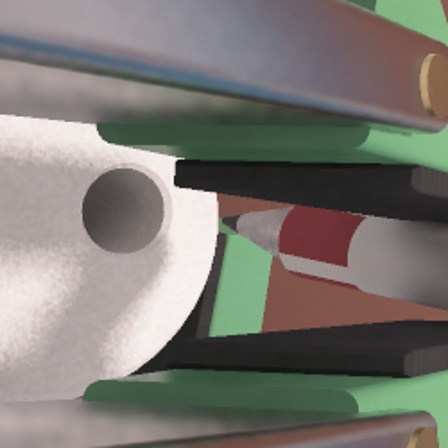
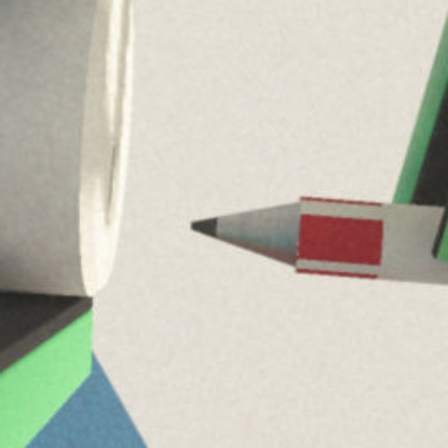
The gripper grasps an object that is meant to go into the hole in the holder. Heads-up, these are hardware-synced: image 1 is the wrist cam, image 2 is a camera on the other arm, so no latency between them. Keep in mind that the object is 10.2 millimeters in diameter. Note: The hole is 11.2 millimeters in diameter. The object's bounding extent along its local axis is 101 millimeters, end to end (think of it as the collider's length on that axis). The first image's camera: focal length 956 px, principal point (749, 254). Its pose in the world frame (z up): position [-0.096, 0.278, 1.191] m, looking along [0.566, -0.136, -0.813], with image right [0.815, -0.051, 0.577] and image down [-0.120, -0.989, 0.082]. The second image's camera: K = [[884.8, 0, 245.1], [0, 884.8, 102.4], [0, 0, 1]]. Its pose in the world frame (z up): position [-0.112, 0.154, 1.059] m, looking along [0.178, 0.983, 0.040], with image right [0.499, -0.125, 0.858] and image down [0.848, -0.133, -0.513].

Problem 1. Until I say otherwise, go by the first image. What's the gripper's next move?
Tilt the object's back end 5 deg toward the top of the picture, pivoting on its leading end. Shift the object 5 mm nearer to the camera. Then push it straight in.
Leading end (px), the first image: (225, 220)
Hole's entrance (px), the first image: (128, 211)
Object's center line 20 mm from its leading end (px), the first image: (345, 245)
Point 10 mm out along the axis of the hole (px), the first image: (185, 217)
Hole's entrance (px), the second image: (114, 179)
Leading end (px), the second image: (190, 225)
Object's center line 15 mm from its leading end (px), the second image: (302, 234)
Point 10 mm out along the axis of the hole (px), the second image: (189, 184)
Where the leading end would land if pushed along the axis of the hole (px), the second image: (111, 221)
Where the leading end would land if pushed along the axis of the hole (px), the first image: (167, 214)
